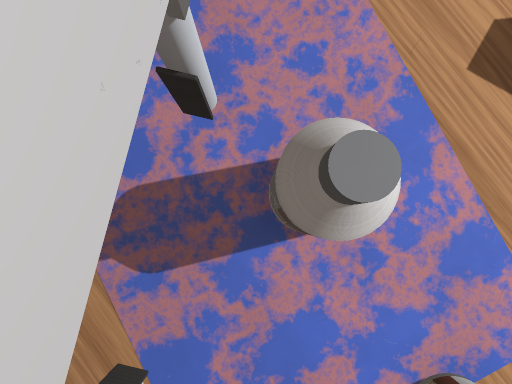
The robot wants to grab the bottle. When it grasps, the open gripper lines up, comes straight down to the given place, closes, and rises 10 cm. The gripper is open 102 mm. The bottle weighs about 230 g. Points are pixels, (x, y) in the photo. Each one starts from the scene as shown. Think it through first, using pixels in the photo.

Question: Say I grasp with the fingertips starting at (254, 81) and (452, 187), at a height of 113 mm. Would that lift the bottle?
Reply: Way in: clear.
The fingers overlap it by 25 mm from their tips.
They meet a corner or a slope.
That's too steep for friction to hold.
Answer: No

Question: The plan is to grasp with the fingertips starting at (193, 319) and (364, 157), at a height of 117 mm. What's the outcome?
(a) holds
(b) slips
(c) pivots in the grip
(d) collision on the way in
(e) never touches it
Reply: Way in: a finger hits the bottle at (394, 157).
Answer: d

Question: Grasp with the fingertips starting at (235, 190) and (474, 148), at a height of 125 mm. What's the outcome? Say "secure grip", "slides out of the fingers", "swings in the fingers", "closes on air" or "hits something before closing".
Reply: Way in: clear.
The fingers overlap it by 14 mm from their tips.
Width at the pads: 27 mm
Once gripped, the pads press on it head-on.
Weight: about 230 g
Center of mass: (323, 185), 1 mm horizontally from the middle of where it's gripped
The pads can hold that.
Answer: secure grip

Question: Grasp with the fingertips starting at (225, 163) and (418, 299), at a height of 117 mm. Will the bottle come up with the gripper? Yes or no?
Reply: Way in: clear.
Between the pads: nothing. They close 8 mm to the side of it.
Answer: No

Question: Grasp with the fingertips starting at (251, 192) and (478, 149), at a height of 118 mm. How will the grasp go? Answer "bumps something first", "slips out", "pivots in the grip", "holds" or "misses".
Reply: Way in: clear.
The fingers overlap it by 21 mm from their tips.
Width at the pads: 28 mm
Once gripped, the pads press on it head-on.
Weight: about 230 g
Center of mass: (323, 185), 1 mm horizontally from the middle of where it's gripped
The pads can hold that.
Answer: holds

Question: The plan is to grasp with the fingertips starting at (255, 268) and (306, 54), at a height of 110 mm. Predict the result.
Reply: Way in: clear.
Between the pads: nothing. They close 6 mm to the side of it.
Answer: The fingers miss it, and close on air.
